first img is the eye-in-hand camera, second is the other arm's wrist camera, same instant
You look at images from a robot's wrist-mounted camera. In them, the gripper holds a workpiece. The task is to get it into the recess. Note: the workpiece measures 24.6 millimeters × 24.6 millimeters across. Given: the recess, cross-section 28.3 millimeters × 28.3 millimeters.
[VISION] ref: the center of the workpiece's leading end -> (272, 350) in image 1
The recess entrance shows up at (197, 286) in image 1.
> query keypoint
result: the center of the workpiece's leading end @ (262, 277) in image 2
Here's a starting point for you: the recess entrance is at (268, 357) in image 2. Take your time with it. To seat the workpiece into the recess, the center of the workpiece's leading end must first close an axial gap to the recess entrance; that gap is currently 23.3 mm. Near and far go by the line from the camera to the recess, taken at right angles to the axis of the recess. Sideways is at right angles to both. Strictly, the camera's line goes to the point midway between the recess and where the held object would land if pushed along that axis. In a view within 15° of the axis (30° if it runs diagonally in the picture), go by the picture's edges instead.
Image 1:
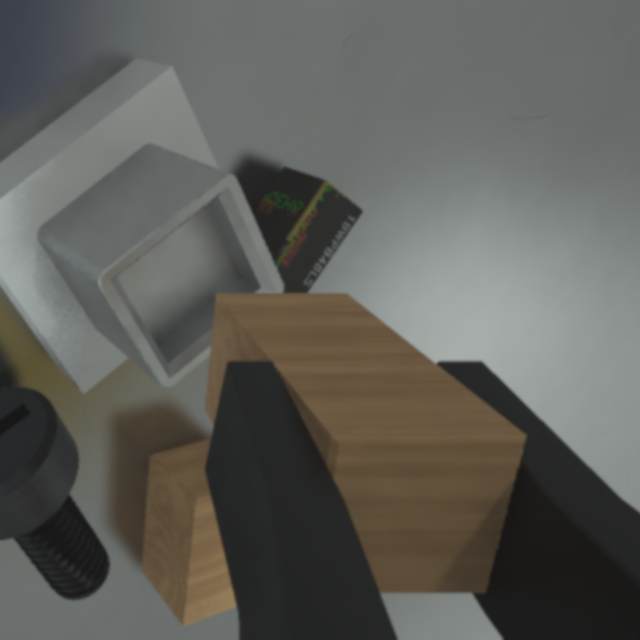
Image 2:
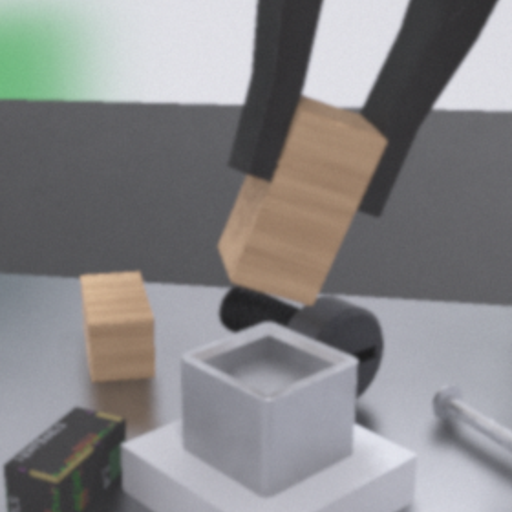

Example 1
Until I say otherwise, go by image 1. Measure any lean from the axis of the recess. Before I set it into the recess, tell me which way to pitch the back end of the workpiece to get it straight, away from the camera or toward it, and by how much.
Away from the camera by 19.3°
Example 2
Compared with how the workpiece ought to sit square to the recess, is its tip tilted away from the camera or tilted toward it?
Away from the camera
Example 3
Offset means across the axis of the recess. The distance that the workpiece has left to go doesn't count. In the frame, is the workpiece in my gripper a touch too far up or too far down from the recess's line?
down
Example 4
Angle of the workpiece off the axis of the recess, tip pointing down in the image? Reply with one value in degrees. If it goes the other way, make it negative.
-9.2
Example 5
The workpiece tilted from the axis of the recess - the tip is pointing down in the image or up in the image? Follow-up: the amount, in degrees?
up, 9.2 degrees
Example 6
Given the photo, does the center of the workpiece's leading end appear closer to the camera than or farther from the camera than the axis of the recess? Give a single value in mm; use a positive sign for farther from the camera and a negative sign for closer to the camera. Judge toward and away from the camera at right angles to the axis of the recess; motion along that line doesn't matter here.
+3.2
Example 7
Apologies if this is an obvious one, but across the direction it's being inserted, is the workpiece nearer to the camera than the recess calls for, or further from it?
further
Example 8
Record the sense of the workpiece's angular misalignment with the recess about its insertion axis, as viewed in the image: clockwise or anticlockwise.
clockwise
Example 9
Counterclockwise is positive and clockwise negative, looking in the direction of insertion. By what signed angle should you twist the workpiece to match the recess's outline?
+33.1°
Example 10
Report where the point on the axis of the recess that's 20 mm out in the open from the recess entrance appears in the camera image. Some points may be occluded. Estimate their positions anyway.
(259, 325)
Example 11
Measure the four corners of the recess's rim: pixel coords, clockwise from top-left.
(121, 281), (224, 198), (267, 291), (173, 367)
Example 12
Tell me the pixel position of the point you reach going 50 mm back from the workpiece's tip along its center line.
(412, 517)
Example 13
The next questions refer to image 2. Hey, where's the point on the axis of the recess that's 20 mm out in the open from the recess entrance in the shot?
(269, 293)
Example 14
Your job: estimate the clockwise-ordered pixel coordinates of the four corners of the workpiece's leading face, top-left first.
(219, 250), (291, 272), (308, 305), (231, 282)
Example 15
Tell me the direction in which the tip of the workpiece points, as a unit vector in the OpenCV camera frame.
[-0.34, 0.88, 0.33]
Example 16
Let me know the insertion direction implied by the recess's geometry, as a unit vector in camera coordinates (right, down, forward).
[0.02, 0.94, 0.34]
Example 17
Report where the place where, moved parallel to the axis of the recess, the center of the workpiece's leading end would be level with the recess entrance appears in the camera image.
(262, 351)
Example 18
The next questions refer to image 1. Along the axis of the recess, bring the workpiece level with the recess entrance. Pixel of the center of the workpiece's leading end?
(199, 302)
